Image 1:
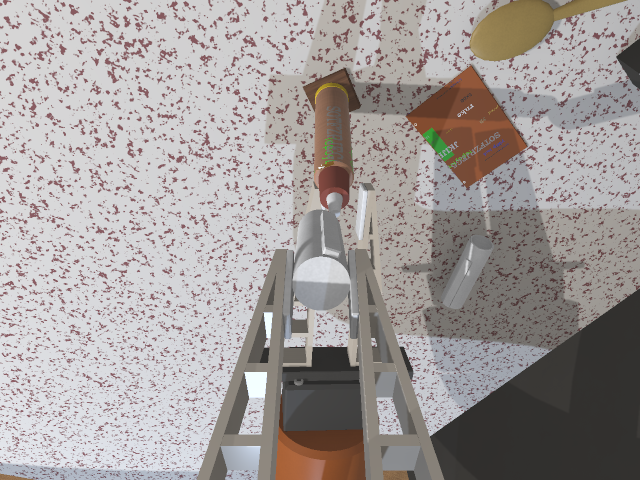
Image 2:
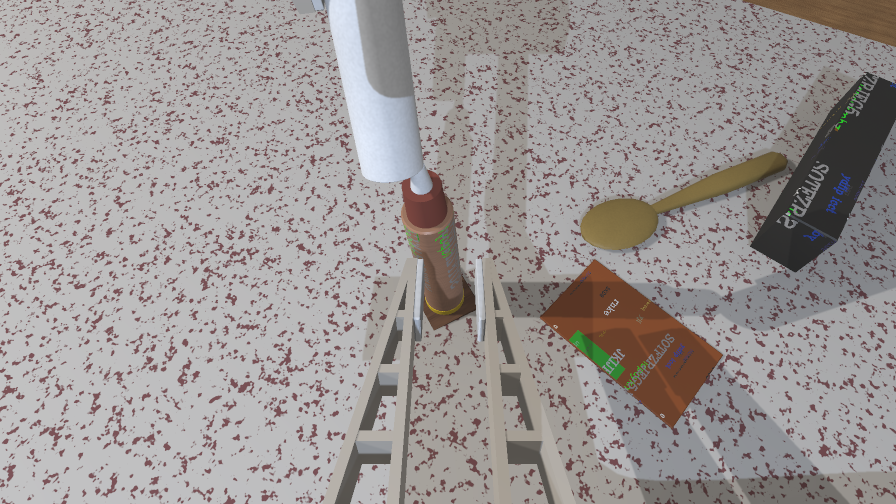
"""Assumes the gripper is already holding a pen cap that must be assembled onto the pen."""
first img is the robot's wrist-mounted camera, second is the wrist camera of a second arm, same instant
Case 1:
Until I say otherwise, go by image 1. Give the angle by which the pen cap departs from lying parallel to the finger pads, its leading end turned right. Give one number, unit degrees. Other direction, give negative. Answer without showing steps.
-1
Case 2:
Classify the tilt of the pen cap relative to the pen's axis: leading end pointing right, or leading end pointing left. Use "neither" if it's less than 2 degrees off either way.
neither
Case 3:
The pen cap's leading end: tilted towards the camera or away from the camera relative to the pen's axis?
Away
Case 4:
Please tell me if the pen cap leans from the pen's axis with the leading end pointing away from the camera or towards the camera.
Away
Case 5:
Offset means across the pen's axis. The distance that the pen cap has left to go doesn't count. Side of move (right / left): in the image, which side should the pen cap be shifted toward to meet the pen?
Right
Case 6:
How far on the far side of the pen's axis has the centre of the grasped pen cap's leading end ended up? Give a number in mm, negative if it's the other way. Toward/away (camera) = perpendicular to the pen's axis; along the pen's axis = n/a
3.8
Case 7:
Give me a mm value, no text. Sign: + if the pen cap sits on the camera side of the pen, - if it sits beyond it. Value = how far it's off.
-3.8
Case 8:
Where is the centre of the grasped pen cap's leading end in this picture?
(319, 229)
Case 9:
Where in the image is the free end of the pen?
(335, 213)
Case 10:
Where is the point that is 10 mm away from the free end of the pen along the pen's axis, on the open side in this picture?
(335, 230)
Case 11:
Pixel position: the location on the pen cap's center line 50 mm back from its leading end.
(321, 277)
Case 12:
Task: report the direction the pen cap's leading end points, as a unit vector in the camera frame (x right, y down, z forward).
[-0.01, -0.29, 0.96]
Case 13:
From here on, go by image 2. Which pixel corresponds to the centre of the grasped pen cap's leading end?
(392, 168)
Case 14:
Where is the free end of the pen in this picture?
(417, 165)
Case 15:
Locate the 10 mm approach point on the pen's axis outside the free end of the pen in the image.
(412, 141)
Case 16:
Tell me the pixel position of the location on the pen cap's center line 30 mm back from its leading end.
(372, 48)
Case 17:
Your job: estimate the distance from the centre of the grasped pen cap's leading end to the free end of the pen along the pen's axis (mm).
5.0 mm
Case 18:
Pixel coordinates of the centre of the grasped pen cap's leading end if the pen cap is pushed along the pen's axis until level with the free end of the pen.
(396, 179)
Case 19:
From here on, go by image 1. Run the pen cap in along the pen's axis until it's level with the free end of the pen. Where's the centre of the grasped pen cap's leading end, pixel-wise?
(319, 221)
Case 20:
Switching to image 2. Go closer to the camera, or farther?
Farther.
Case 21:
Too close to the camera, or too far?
Too close.
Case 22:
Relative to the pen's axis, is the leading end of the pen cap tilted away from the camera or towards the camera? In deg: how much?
Towards, 25 degrees
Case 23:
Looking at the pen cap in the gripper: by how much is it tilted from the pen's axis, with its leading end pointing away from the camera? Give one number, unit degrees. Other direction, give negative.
-25
